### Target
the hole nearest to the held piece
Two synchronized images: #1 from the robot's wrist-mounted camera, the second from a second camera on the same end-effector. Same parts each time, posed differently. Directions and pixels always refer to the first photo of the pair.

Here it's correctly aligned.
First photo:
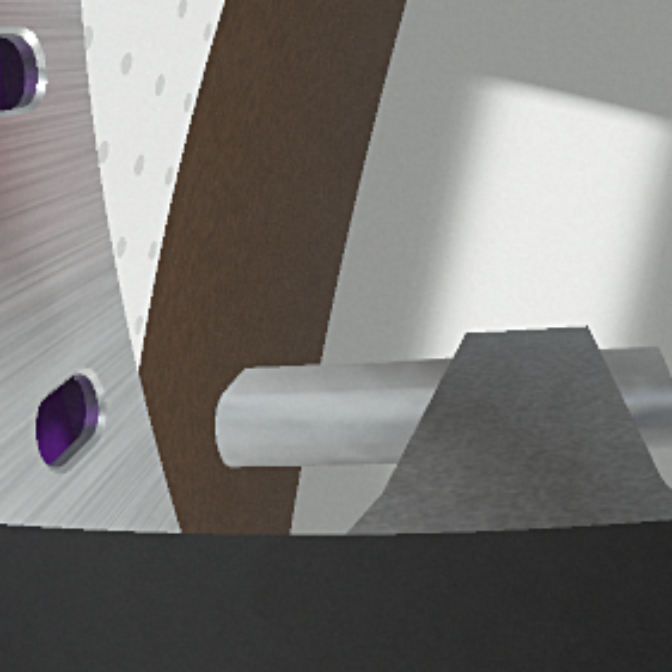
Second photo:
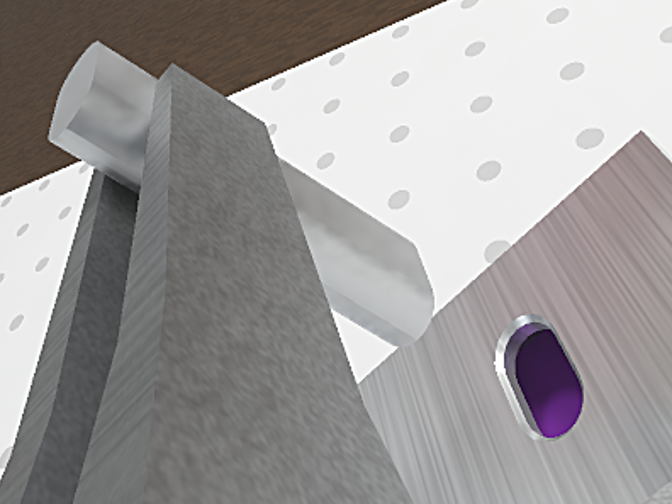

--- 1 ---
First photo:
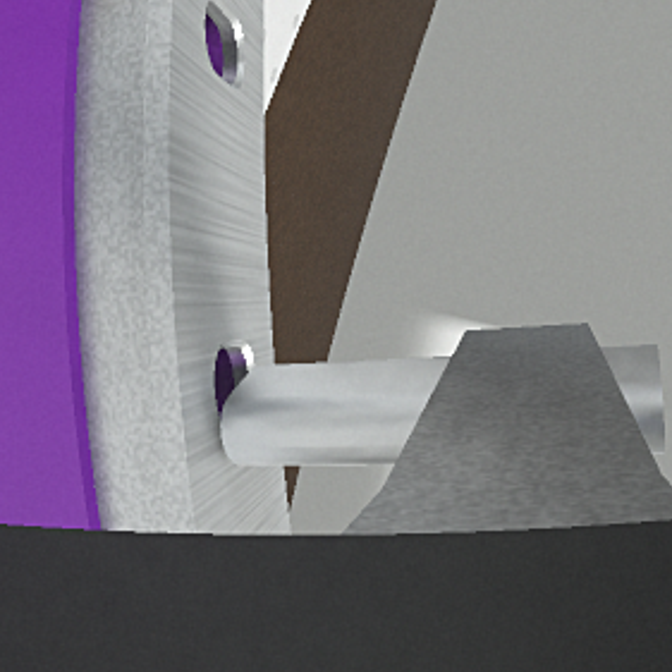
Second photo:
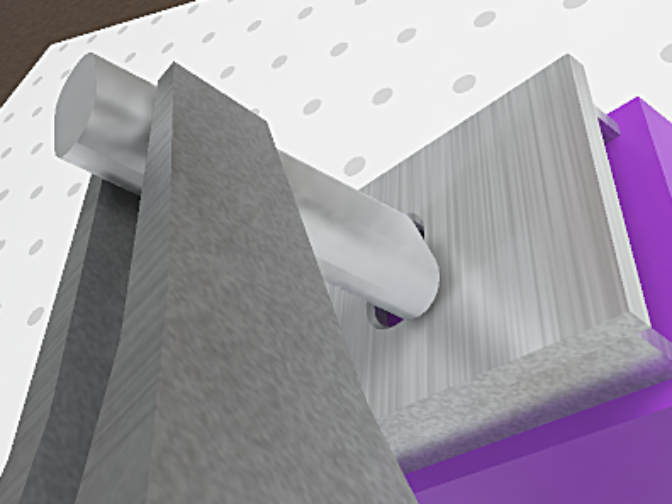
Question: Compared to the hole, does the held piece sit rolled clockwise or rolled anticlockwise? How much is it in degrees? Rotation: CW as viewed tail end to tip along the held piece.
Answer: 21° anticlockwise
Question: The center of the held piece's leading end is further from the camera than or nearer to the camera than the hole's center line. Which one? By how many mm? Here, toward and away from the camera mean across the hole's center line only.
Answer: 2.5 mm nearer
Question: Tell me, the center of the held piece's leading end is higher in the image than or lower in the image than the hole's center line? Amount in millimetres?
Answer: 4.9 mm lower
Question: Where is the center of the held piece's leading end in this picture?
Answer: x=249, y=413
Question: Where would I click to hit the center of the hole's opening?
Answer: x=237, y=383
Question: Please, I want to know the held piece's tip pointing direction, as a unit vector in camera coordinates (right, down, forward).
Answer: [-0.99, 0.06, 0.13]
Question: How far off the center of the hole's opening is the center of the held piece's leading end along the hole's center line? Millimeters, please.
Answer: 2.7 mm

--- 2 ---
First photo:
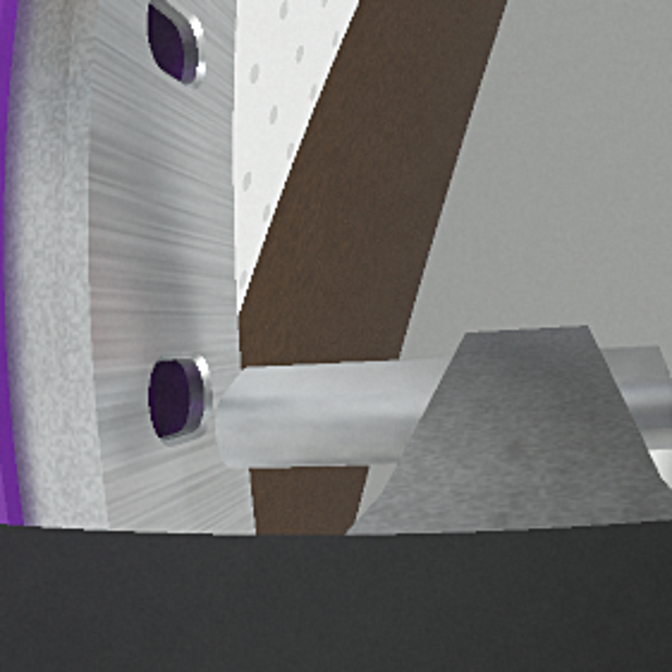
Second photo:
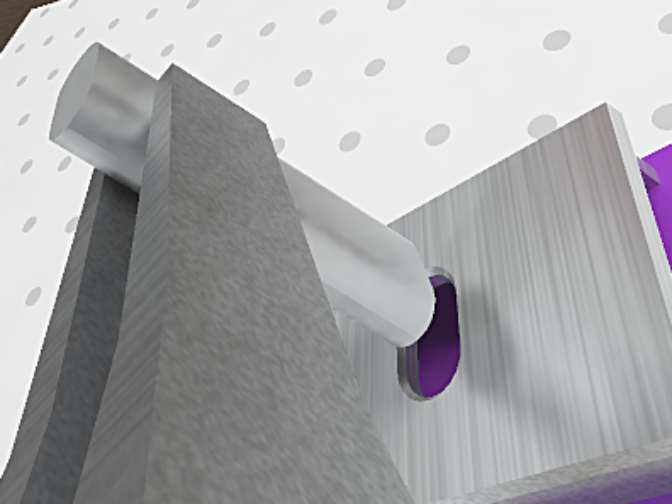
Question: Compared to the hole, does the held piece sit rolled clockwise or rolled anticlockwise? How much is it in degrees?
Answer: 20° anticlockwise
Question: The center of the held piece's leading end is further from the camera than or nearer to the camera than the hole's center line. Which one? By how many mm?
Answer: 1.8 mm further
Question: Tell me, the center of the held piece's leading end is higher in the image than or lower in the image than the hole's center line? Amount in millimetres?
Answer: 3.0 mm lower
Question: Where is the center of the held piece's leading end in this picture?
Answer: x=240, y=416
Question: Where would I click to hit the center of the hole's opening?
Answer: x=183, y=397
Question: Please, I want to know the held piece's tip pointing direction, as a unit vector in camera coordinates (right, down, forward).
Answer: [-1.00, 0.06, 0.02]
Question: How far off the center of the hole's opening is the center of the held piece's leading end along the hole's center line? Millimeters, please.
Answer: 8.8 mm
